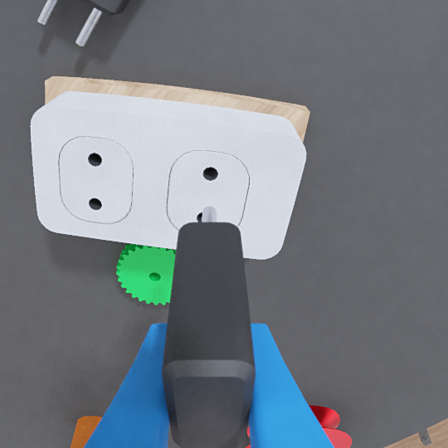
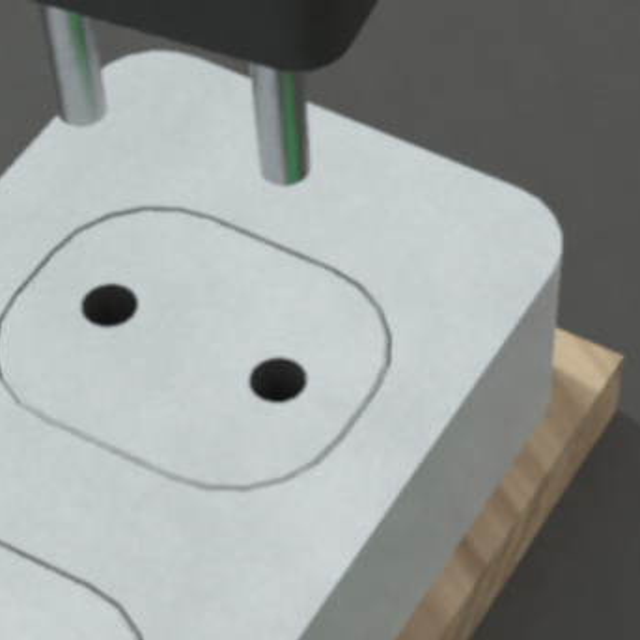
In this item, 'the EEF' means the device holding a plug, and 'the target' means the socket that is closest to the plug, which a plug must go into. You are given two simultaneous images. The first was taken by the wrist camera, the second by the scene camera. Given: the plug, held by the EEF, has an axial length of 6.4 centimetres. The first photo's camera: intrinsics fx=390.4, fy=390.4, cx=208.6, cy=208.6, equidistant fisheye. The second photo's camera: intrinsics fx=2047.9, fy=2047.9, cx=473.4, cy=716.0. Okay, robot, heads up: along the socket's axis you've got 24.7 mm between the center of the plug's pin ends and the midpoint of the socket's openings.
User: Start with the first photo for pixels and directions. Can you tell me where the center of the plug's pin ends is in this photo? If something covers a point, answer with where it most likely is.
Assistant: (209, 237)
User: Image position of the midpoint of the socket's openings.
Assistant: (207, 196)
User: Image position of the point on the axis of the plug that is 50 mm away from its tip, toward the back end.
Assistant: (209, 364)
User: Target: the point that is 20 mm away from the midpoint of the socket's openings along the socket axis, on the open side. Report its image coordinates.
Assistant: (205, 226)
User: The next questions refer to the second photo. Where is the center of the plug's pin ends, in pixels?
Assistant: (183, 142)
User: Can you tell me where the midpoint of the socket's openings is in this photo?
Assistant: (192, 342)
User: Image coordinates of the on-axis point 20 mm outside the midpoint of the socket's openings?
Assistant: (169, 191)
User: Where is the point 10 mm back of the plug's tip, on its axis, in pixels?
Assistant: (171, 49)
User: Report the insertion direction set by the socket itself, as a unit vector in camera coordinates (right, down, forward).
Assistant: [-0.02, 0.50, 0.86]
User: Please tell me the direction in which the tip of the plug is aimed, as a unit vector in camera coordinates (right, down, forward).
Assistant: [-0.02, 0.52, 0.85]
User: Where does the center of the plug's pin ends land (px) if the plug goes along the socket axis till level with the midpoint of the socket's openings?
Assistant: (210, 334)
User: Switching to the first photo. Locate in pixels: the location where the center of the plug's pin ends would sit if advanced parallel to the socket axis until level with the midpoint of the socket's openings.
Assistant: (211, 199)
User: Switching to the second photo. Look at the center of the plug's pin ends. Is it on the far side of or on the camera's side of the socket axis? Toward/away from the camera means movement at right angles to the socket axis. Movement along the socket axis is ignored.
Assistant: Far side
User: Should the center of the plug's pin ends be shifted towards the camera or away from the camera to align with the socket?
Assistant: Towards
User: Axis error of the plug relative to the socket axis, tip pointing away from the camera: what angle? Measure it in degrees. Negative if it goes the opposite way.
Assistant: -1
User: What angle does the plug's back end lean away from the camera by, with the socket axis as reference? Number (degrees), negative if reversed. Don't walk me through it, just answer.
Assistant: 1
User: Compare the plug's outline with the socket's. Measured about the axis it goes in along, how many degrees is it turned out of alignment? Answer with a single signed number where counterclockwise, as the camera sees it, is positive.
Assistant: +8 degrees
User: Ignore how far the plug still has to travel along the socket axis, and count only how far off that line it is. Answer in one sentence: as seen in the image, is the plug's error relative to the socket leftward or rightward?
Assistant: Its error is rightward.
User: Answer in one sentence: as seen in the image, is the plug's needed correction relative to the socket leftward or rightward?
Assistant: Its needed correction is leftward.
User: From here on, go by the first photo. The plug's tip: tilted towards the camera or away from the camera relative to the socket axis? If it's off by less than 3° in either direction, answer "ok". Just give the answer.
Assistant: ok
